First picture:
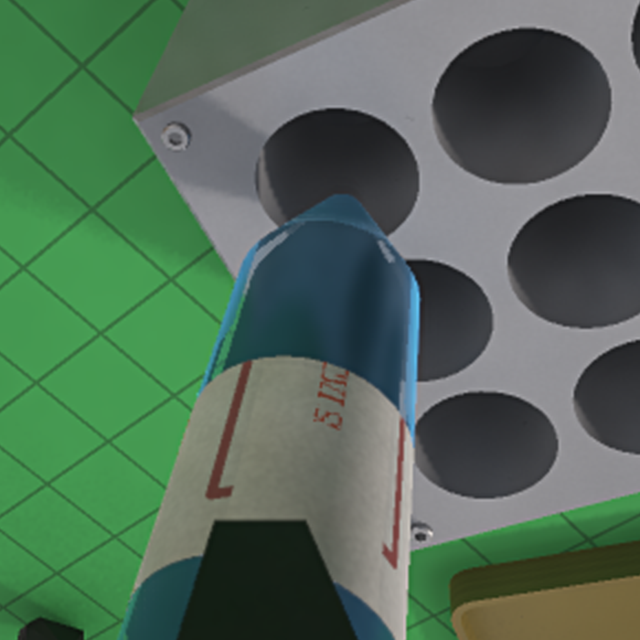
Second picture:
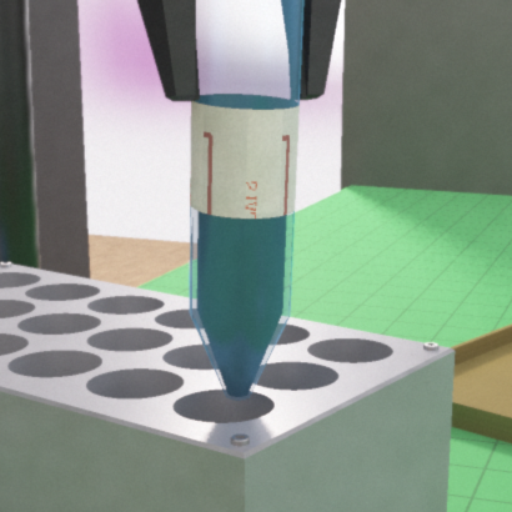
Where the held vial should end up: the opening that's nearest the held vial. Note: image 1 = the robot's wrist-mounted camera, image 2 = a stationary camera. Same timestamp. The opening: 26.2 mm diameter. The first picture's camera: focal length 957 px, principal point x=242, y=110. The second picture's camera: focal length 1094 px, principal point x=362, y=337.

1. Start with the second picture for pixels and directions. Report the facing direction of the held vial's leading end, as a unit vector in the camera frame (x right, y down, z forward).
[-0.06, 0.94, 0.34]
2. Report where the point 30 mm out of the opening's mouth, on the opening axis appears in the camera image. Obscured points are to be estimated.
x=222, y=292
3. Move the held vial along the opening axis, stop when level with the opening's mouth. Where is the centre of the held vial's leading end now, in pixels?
x=237, y=401
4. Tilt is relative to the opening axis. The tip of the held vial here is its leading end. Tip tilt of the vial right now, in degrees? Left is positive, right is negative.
+2°
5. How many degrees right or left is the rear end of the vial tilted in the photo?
2° right.
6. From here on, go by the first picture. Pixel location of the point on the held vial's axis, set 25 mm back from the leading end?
x=325, y=307
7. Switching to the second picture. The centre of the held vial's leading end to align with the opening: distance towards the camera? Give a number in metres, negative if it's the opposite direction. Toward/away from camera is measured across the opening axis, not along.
+0.0029
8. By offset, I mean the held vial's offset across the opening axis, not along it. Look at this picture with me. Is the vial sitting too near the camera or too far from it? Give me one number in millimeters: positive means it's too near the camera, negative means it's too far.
-2.9 mm
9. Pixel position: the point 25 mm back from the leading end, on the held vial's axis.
x=240, y=304
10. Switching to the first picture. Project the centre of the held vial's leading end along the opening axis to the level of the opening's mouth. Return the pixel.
x=343, y=205
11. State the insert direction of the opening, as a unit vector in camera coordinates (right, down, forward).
[0.12, -0.44, 0.89]
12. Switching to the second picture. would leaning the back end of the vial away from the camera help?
yes
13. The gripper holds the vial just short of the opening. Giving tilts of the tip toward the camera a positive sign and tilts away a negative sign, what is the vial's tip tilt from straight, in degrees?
-4°
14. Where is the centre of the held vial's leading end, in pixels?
x=237, y=395
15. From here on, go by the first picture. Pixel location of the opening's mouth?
x=336, y=181
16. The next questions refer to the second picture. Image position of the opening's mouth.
x=224, y=405
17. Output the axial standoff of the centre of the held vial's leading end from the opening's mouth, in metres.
0.0015
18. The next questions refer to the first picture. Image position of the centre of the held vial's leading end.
x=342, y=210
